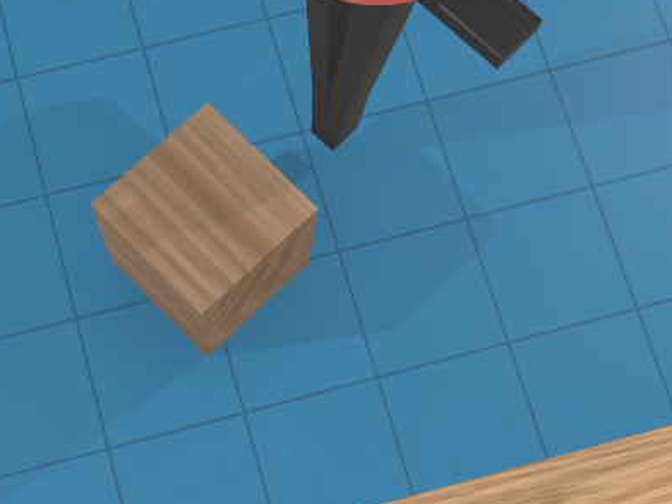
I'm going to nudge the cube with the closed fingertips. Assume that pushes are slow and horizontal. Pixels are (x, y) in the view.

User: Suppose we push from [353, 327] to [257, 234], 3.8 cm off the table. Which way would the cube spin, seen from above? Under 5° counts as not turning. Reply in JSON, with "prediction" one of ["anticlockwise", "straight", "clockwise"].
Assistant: {"prediction": "anticlockwise"}
